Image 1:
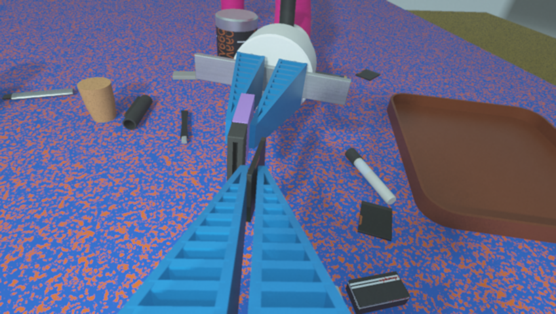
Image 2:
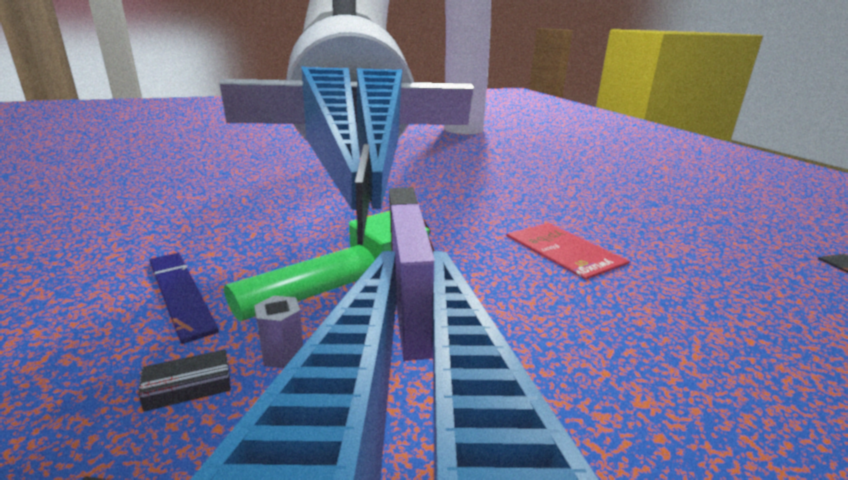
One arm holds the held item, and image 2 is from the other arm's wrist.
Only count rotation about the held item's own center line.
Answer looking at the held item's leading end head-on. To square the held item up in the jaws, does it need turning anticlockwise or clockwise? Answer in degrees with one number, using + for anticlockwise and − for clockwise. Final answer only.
-1

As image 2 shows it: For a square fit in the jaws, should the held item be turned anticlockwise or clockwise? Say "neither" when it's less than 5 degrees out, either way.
neither
